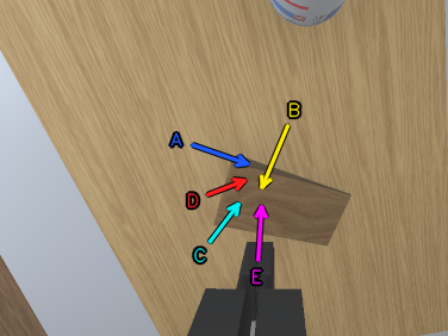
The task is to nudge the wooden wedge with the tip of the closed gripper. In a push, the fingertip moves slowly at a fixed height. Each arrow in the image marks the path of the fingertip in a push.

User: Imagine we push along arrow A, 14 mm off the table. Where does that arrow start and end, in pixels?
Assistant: From [193, 145] to [247, 163]

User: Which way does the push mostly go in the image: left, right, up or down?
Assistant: right

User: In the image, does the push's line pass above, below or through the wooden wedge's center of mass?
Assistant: Above it

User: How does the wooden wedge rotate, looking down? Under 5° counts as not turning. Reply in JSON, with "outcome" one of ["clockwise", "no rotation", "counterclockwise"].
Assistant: {"outcome": "clockwise"}
